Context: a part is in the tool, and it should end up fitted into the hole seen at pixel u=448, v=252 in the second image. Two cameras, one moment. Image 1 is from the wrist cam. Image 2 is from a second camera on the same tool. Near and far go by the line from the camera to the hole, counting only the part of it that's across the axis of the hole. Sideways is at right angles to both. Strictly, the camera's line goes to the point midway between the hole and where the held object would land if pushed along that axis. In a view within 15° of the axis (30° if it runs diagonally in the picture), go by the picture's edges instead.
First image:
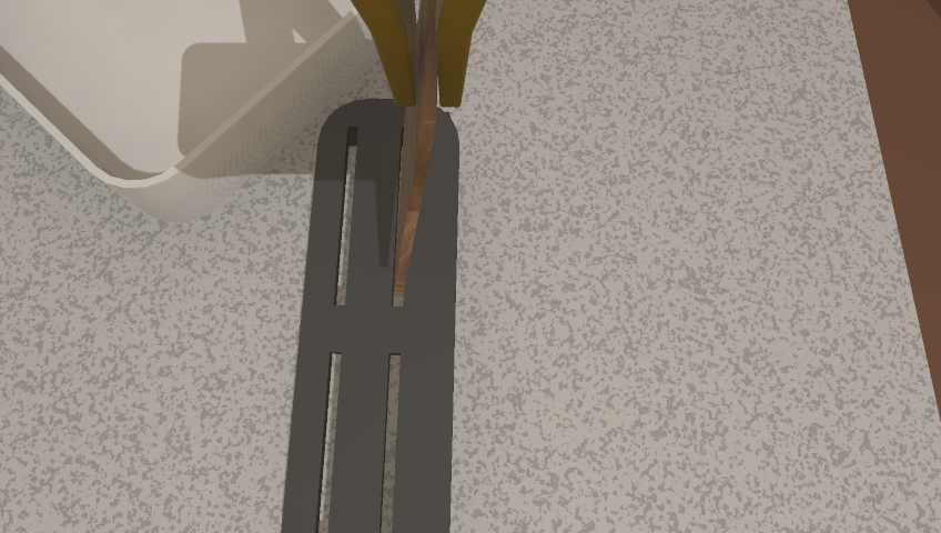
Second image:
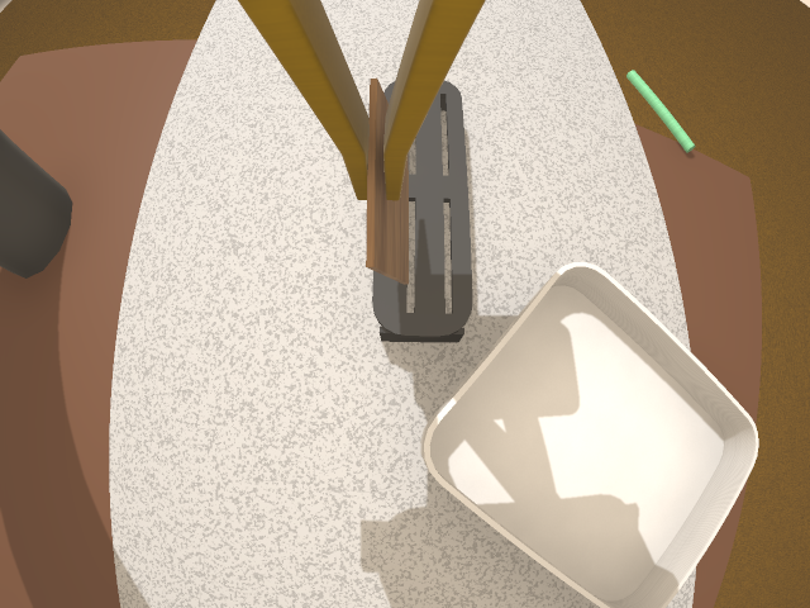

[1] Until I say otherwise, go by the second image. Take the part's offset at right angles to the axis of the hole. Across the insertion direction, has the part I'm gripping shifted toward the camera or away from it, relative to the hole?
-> It has shifted away from the camera.
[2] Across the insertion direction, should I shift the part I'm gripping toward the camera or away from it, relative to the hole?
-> I should shift it toward the camera.
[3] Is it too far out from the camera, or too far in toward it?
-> Too far out from the camera, 3 mm.
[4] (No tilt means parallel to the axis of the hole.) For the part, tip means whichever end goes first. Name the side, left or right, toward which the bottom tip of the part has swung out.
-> right
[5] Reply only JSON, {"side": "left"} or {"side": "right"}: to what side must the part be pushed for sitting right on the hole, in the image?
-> {"side": "right"}
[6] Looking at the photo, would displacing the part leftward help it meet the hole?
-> No
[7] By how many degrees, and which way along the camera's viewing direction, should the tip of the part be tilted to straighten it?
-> 16° toward the camera
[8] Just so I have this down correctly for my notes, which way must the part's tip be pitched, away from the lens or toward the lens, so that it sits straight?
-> Toward
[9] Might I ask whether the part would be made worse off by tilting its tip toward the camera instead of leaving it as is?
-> No
